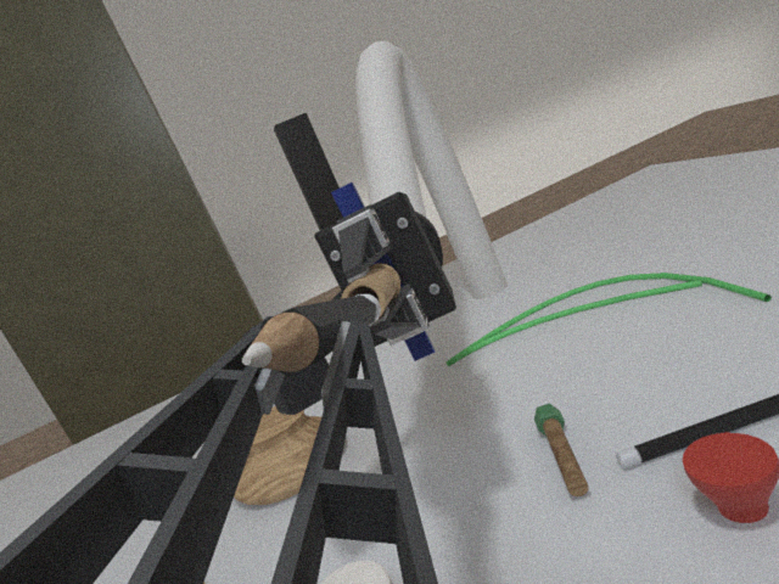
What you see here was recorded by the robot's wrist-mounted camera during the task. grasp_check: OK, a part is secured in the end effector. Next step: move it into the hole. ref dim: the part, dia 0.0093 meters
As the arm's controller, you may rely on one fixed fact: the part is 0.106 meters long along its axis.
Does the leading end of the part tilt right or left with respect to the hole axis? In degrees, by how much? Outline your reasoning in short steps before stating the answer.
Leading end at (365, 309)
50 mm back along its center line: (338, 321)
If it were straight, that would be at (332, 349)
The difference has a component of 5.3 px right
At about 4.75 px/mm, that's 5.3 / 4.75 = 1.1 mm
Its back end leans asin(1.1 / 50) = 1° that way, so its leading end points left
So: Left, 1°

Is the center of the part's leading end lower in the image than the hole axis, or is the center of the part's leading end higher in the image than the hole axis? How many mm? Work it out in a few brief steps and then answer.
Leading end at (365, 309), hole at (363, 302)
Gap along the axis ≈ 12.1 mm
Pushed straight in, it lands at (370, 303)
Its miss has a component of 0.9 px down in the image
Scale that way ≈ 3.06 px/mm
Offset = 0.9 / 3.06 = 0.3 mm
So: Lower, 0.3 mm

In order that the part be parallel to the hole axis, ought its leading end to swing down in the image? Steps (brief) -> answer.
Leading end at (365, 309)
50 mm back along its center line: (338, 321)
If it were straight, that would be at (332, 349)
The difference has a component of 27.5 px up in the image
At about 4.72 px/mm, that's 27.5 / 4.72 = 5.8 mm
Its back end leans asin(5.8 / 50) = 7° that way, so its leading end points down in the image
So: No
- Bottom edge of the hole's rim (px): (363, 317)
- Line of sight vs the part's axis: 7°
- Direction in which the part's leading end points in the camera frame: [0.07, -0.02, 1.00]
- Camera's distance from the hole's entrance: 17.3 cm
